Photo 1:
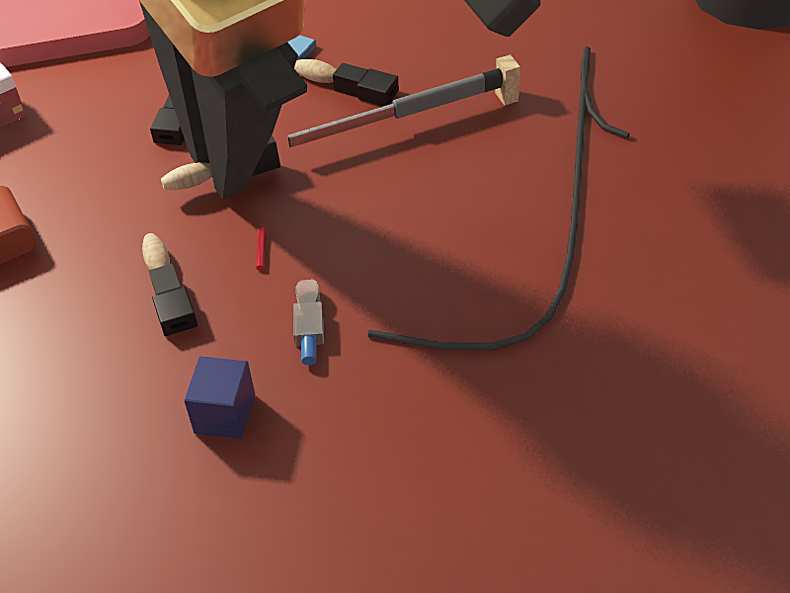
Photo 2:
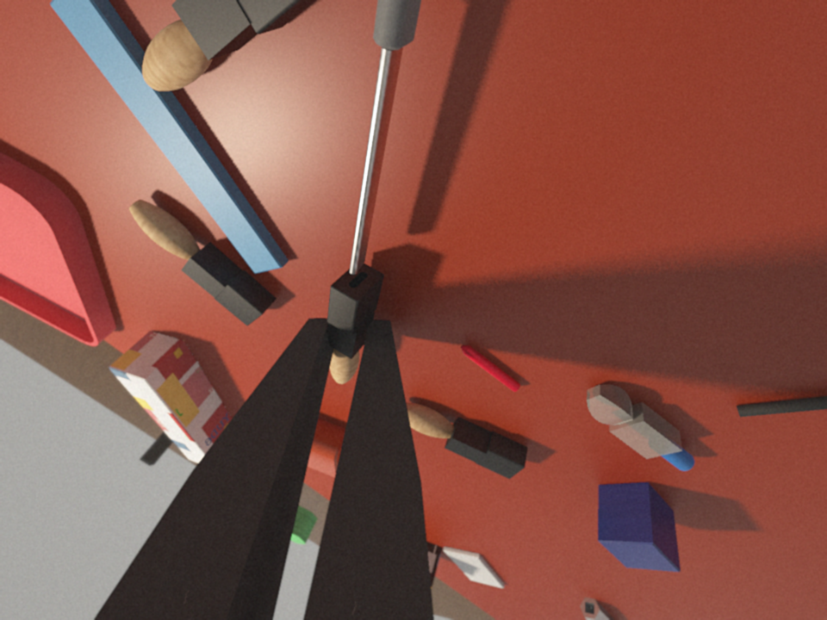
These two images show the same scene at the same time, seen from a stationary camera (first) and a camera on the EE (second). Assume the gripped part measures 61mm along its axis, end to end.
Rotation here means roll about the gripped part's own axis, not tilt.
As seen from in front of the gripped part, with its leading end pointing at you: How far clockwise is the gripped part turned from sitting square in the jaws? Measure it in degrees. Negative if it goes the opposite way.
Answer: 26

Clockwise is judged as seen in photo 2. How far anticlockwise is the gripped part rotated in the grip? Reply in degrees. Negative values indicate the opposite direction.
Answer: -26

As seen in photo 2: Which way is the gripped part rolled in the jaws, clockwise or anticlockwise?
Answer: Clockwise

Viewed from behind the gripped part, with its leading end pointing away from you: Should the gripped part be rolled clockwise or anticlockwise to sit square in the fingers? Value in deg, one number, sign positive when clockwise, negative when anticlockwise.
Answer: 26

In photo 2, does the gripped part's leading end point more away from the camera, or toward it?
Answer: Toward
